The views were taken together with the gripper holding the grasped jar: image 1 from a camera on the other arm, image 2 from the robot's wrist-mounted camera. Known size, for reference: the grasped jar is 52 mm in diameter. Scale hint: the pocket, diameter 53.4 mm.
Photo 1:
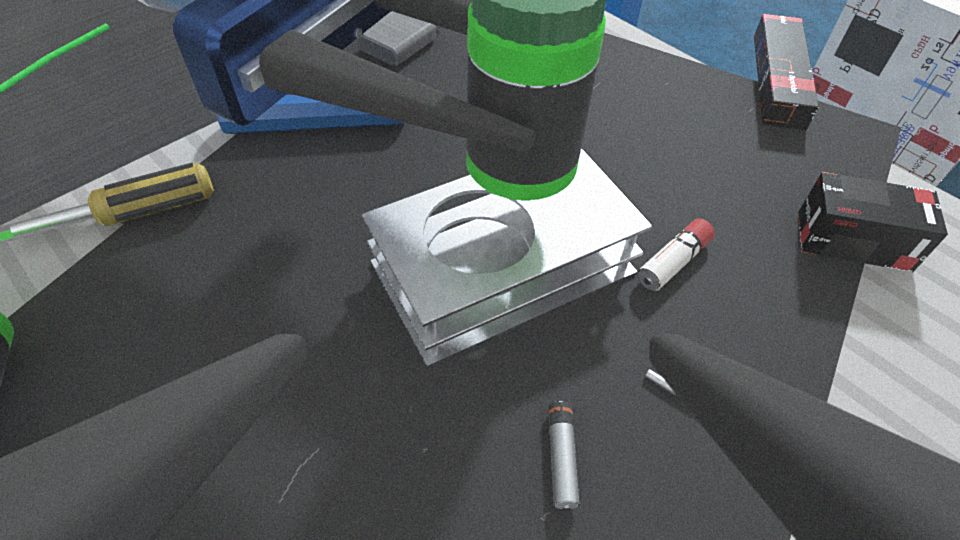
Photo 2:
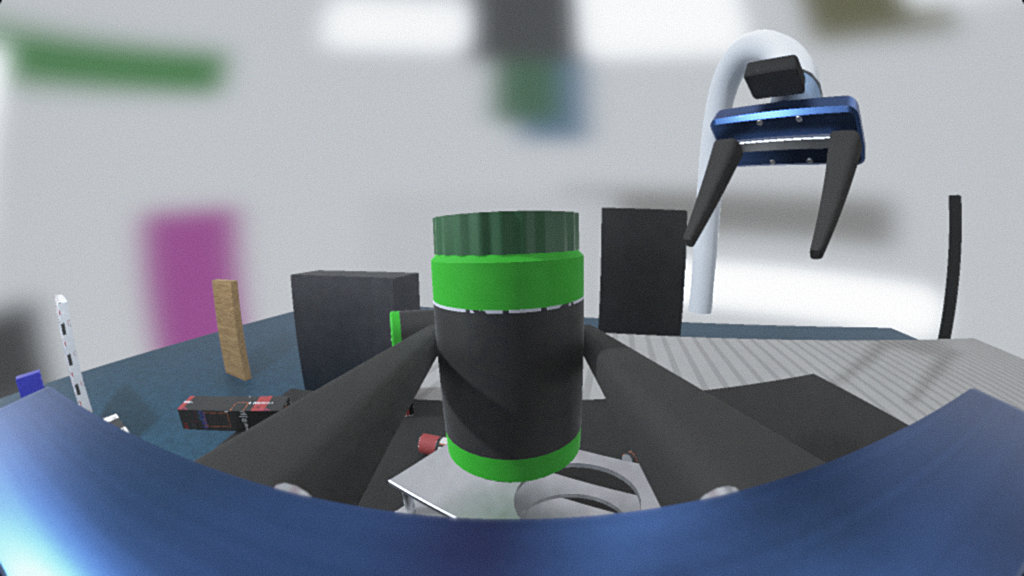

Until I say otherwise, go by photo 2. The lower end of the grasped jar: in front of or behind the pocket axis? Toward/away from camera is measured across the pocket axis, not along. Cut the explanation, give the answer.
Behind
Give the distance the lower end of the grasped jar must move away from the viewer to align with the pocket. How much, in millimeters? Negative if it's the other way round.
-4
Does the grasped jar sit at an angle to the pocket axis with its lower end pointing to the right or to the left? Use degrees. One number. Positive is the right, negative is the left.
+2
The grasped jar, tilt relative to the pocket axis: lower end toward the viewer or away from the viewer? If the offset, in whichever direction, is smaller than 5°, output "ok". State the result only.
ok
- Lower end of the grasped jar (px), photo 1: (521, 164)
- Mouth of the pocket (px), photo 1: (479, 229)
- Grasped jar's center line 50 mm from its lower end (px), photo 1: (531, 71)
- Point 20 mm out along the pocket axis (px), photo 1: (479, 200)
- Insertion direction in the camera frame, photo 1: [-0.01, 0.61, 0.79]
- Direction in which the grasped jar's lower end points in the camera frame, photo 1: [-0.03, 0.63, 0.78]
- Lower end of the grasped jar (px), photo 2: (514, 445)
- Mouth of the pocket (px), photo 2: (577, 498)
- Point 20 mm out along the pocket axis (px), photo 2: (582, 461)
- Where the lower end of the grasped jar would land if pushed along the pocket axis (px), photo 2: (513, 490)
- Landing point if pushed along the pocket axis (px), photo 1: (518, 200)
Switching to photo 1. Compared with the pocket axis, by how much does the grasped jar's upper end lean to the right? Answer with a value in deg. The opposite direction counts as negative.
+1
